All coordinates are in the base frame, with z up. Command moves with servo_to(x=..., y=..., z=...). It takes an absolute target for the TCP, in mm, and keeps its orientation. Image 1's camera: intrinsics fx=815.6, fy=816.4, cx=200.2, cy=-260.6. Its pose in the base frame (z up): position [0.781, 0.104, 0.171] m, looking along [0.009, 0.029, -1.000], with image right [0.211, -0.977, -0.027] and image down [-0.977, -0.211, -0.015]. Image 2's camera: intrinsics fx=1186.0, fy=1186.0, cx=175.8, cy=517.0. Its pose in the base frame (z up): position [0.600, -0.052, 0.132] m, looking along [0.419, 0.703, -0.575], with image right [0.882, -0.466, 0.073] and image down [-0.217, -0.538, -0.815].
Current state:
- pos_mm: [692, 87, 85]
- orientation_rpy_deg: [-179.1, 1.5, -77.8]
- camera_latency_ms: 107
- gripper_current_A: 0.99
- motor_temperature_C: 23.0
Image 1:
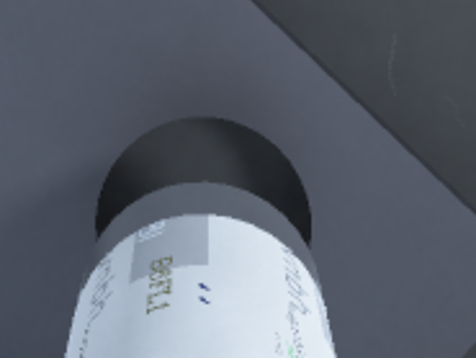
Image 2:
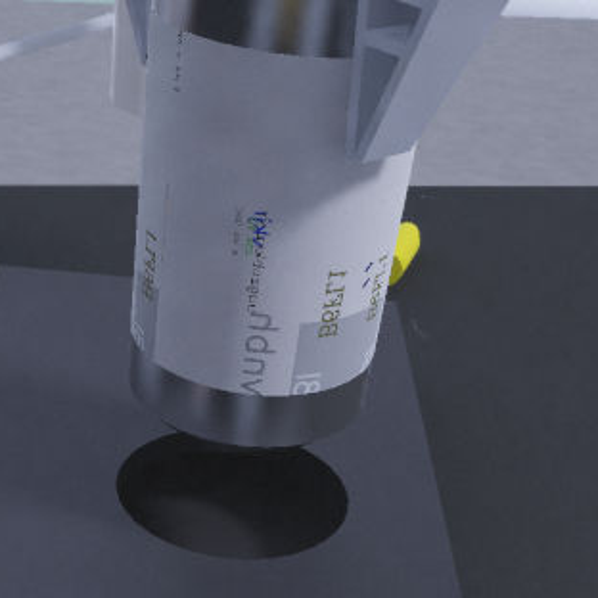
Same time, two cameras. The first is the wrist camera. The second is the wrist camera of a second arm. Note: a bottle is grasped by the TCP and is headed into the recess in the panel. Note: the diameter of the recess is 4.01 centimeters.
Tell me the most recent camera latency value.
107 ms
